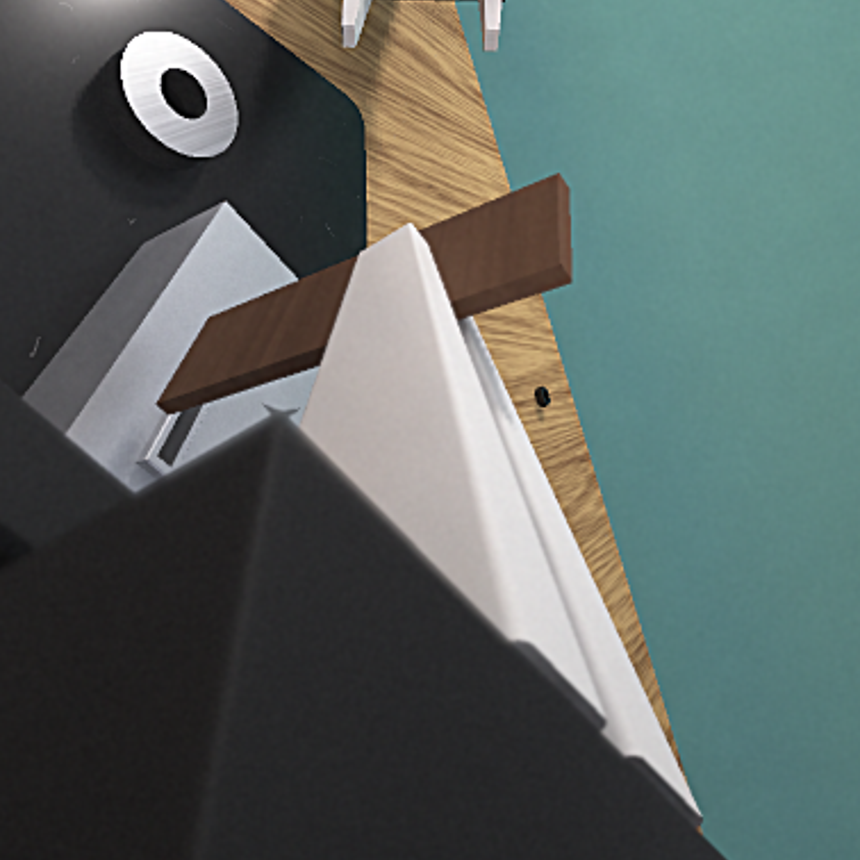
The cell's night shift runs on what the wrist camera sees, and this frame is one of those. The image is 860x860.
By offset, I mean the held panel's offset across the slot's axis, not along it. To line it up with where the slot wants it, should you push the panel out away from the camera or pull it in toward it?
Push out
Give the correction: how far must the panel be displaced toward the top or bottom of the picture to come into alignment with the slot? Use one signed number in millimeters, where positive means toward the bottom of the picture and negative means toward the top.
+10 mm
